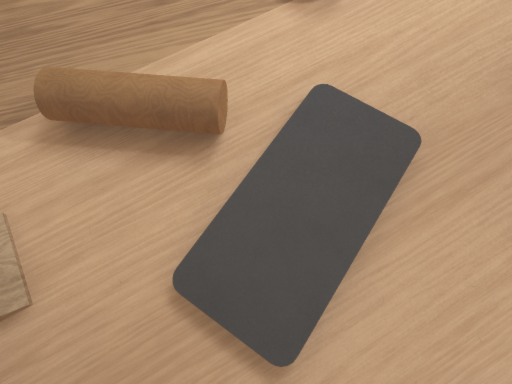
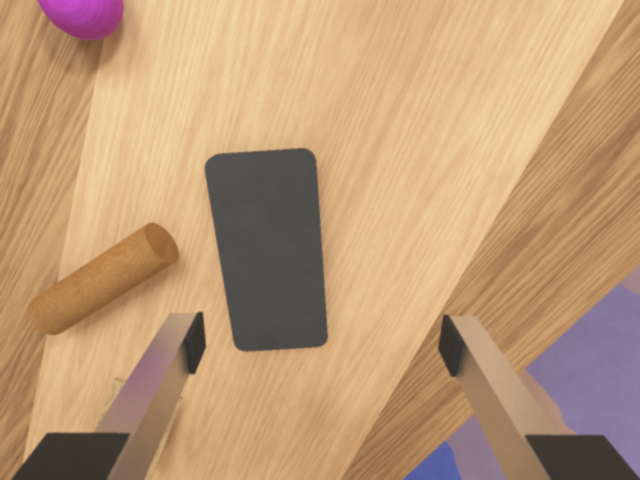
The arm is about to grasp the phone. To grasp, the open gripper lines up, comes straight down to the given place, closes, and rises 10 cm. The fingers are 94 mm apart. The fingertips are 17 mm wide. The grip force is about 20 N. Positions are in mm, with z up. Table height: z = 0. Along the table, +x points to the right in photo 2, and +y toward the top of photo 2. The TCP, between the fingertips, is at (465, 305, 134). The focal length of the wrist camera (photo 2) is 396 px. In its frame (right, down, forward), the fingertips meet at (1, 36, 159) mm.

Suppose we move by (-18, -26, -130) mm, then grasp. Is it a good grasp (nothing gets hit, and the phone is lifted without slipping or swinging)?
No.
